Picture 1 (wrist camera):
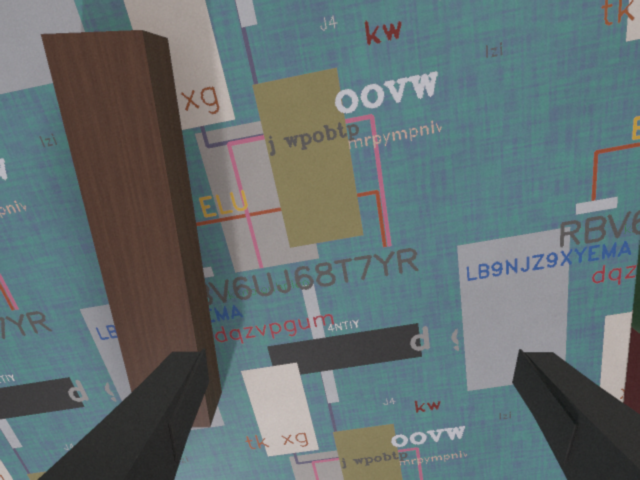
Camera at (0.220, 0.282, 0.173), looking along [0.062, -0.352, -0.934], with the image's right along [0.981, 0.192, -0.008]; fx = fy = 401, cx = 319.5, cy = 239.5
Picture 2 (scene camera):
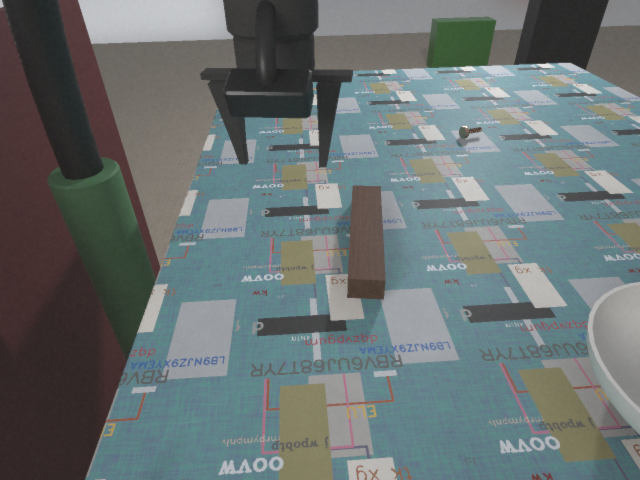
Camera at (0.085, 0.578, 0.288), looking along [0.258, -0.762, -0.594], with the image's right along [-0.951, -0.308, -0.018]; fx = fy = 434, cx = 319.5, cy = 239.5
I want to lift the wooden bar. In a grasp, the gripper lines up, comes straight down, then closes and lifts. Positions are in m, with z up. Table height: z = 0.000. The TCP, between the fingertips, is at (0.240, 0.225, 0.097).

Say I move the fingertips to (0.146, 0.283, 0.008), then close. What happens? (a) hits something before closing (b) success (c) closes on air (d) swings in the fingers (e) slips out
b

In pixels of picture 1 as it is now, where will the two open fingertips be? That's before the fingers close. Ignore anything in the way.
(33, 44) and (222, 43)

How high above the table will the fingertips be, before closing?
0.008 m
